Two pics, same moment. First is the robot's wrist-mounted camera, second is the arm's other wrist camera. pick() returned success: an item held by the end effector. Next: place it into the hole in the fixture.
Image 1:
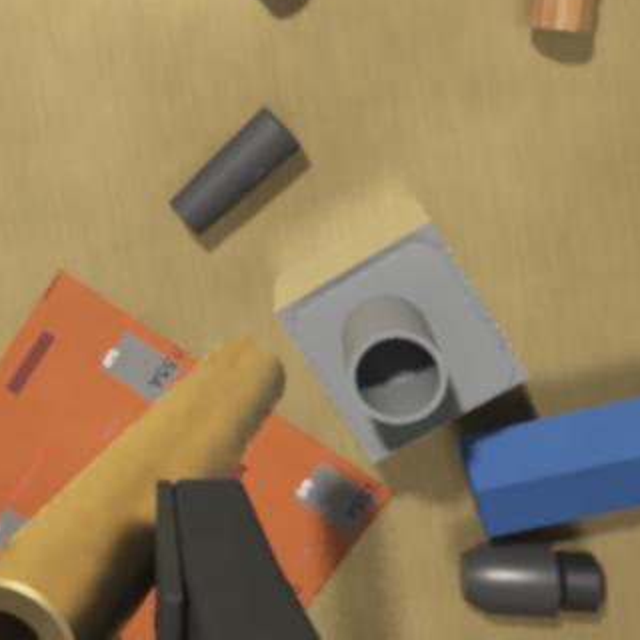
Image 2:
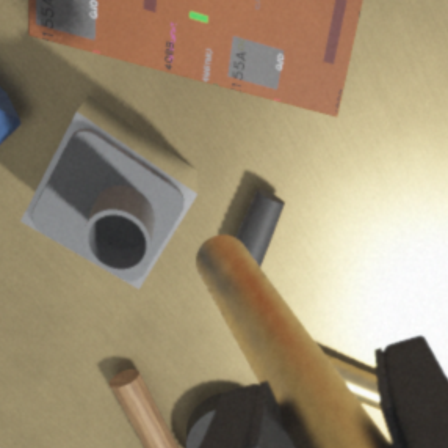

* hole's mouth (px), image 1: (397, 377)
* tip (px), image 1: (244, 377)
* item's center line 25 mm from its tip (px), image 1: (216, 409)
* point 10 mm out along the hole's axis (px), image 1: (401, 392)
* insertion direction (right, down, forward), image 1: [0.14, -0.15, 0.98]
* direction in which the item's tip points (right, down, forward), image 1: [0.31, -0.06, 0.95]
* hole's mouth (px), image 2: (117, 242)
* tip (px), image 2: (222, 261)
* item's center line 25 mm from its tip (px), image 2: (242, 291)
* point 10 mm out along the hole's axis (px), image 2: (115, 252)
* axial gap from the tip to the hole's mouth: 31 mm
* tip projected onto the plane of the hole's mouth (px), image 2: (219, 231)
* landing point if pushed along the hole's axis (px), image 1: (249, 333)
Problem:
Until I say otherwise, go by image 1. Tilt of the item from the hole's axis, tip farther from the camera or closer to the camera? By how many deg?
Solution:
6° farther
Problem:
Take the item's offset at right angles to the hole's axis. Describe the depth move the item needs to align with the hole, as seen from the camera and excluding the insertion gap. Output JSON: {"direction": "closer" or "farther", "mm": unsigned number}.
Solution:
{"direction": "farther", "mm": 13}
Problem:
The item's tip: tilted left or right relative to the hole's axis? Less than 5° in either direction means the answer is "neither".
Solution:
right
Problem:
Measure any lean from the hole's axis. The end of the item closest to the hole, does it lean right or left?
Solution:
It leans right.
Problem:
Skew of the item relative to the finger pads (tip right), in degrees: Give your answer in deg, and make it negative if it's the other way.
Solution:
19
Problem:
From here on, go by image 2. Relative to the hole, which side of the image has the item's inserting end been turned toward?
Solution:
Left
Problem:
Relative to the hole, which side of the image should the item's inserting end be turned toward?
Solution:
Right
